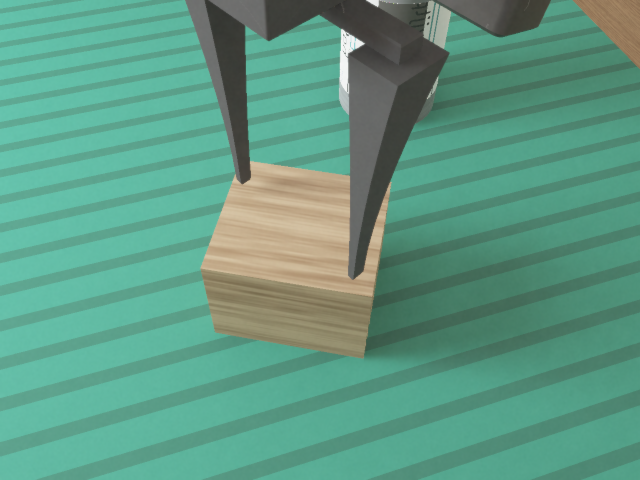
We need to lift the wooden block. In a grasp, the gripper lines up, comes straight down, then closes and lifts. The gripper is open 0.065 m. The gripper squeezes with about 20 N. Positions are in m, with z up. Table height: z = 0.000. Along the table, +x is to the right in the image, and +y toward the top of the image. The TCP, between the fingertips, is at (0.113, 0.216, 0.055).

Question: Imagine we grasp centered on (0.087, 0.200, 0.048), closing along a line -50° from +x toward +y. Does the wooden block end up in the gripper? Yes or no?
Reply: No
